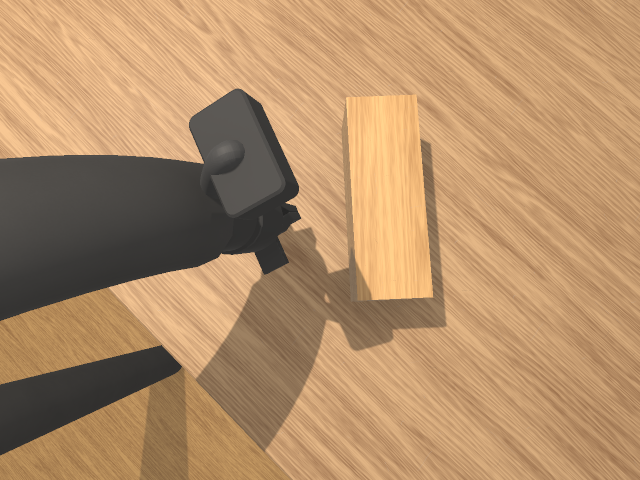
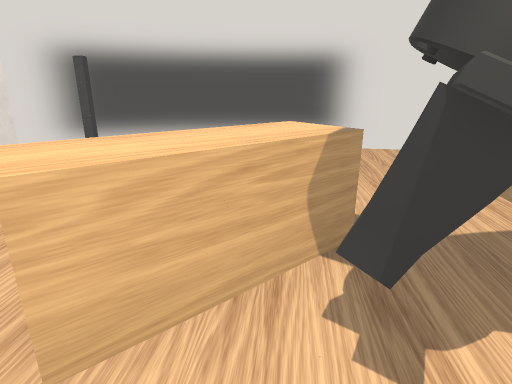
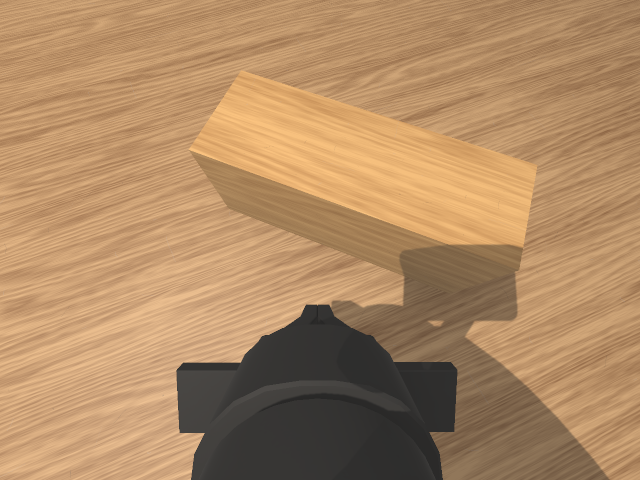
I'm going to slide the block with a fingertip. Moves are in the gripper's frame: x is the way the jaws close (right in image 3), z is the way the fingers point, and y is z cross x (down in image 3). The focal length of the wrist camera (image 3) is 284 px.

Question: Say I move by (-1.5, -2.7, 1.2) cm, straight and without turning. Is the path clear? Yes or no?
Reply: Yes
